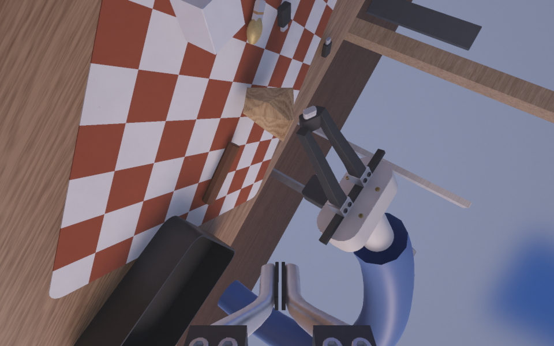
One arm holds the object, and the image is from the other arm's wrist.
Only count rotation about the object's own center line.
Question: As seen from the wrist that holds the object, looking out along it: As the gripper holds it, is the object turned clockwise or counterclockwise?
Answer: counterclockwise
